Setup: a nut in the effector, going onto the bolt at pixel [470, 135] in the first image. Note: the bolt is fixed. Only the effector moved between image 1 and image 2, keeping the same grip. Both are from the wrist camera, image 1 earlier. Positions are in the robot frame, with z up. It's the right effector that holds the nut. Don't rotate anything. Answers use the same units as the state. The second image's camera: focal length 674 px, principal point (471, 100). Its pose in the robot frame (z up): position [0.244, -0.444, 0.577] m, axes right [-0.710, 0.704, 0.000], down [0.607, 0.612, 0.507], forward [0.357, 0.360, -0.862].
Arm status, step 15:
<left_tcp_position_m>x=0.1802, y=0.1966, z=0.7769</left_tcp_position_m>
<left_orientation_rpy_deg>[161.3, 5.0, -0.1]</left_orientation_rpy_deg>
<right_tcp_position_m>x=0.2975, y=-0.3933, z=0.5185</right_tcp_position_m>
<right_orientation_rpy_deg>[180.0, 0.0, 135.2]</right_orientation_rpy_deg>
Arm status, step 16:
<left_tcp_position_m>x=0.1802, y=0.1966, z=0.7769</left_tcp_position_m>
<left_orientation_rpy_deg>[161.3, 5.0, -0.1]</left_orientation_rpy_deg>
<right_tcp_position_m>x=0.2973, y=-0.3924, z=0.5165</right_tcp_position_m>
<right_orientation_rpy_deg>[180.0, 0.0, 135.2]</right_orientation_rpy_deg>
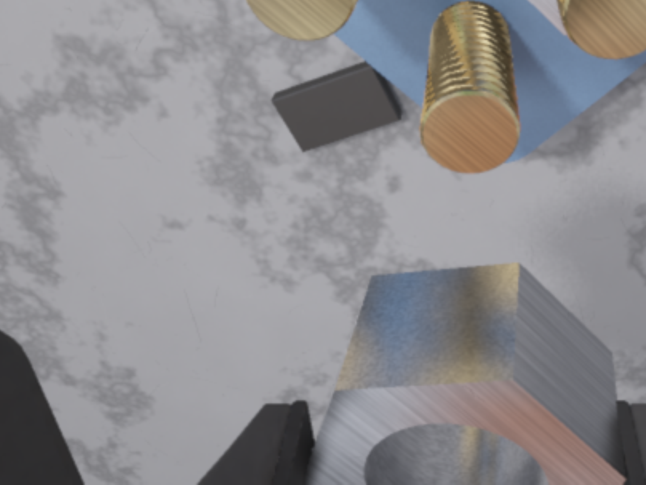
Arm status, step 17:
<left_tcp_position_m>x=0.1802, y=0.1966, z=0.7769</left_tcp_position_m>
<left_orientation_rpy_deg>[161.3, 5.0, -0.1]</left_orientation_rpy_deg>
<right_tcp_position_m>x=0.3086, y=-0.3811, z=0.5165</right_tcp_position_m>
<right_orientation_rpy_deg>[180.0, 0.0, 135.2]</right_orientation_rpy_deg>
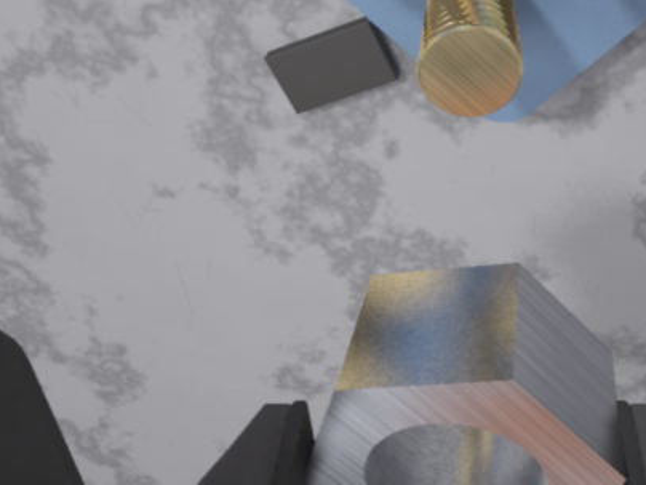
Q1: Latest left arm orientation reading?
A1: [161.3, 5.0, -0.1]
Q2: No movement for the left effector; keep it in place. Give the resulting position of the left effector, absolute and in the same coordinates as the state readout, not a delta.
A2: x=0.1802, y=0.1966, z=0.7769
